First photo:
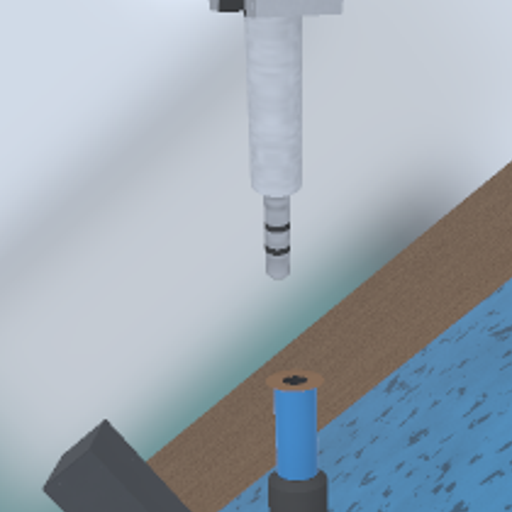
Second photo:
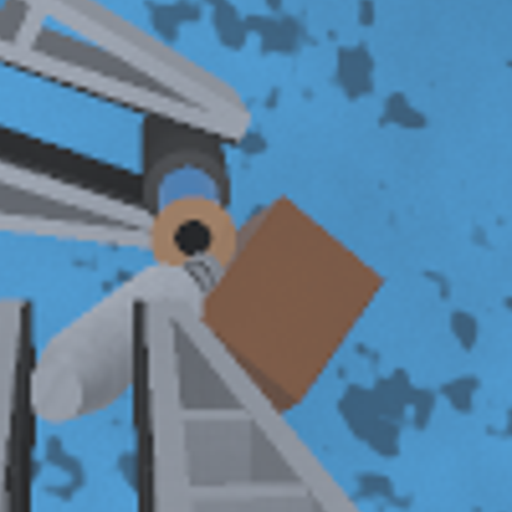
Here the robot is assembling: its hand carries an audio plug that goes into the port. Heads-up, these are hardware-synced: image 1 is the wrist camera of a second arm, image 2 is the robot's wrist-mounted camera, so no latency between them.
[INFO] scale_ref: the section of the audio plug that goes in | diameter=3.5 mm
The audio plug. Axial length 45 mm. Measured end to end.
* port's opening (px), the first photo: [295, 380]
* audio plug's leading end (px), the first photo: [278, 274]
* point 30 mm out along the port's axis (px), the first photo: [289, 171]
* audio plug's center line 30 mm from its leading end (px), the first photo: [274, 62]
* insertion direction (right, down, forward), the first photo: [0.02, 0.87, 0.49]
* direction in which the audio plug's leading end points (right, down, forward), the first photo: [-0.01, 0.68, 0.73]
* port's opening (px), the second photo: [193, 238]
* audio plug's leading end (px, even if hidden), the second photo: [205, 269]
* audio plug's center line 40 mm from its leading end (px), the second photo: [75, 375]
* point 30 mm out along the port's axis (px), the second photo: [206, 340]
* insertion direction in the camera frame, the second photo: [0.00, -0.32, 0.95]
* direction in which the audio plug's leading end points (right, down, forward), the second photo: [0.30, -0.21, 0.93]
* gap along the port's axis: 0.016 m
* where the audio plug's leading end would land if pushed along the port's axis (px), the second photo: [198, 219]
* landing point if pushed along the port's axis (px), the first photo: [281, 381]
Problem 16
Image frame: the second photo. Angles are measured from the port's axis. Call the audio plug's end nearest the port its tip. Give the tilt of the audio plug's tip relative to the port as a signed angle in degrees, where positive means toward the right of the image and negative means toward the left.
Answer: +16°
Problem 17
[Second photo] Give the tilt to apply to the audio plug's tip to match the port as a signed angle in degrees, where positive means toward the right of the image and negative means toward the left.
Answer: -16°
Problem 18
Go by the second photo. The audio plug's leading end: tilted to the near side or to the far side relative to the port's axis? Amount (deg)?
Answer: far side, 8 deg
